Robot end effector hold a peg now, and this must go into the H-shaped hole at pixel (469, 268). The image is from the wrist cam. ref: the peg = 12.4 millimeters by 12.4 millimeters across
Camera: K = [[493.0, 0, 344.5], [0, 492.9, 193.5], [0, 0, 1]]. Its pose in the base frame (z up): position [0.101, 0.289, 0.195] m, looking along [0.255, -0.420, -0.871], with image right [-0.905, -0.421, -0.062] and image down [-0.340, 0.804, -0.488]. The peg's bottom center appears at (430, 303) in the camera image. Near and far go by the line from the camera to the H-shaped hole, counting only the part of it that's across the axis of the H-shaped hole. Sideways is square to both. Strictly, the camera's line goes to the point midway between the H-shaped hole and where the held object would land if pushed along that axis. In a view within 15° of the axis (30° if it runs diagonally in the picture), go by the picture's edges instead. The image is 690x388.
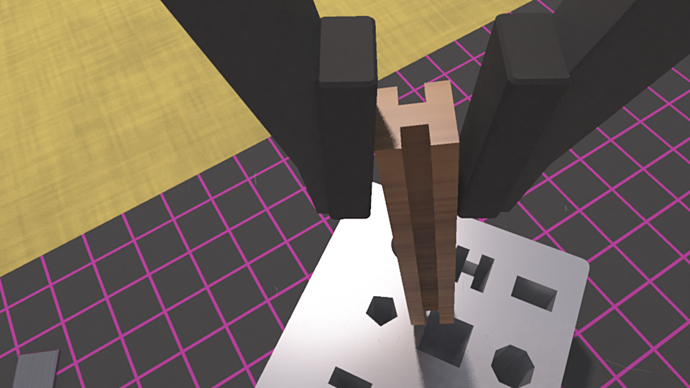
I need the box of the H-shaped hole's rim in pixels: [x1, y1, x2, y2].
[444, 246, 494, 291]
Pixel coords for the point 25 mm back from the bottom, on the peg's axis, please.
(427, 271)
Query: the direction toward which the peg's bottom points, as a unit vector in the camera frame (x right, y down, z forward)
[0.18, 0.52, 0.83]
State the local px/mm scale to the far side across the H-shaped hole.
2.8
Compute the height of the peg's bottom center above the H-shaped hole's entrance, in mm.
7.2 mm
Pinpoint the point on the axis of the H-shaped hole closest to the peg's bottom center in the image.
(473, 260)
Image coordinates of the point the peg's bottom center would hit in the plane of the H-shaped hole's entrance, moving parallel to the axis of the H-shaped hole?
(428, 310)
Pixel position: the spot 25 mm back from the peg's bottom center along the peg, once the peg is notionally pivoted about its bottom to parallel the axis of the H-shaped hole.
(439, 275)
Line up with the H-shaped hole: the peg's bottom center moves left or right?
right
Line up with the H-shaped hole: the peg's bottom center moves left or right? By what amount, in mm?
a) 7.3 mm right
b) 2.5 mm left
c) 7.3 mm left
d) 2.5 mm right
a
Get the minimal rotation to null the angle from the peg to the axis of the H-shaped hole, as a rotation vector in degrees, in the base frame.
[0, -7, 0]
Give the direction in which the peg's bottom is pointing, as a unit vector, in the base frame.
[-0.12, -0.01, -0.99]
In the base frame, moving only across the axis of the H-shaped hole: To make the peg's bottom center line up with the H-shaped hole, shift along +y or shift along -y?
-y
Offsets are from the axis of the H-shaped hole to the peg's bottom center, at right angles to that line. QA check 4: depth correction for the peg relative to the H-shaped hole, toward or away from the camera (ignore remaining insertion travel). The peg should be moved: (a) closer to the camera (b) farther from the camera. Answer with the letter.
b
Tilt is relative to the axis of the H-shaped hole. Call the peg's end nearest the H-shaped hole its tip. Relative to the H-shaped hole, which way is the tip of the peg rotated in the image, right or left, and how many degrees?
Right, 7 degrees
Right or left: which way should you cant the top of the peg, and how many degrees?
Right, 7 degrees
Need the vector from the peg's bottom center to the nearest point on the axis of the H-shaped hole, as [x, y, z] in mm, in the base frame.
[-7.4, -18.4, 0.0]
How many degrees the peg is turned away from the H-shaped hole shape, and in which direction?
25° counterclockwise
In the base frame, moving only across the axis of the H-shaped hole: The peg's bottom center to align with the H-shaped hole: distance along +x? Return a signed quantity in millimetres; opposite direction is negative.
-7.4
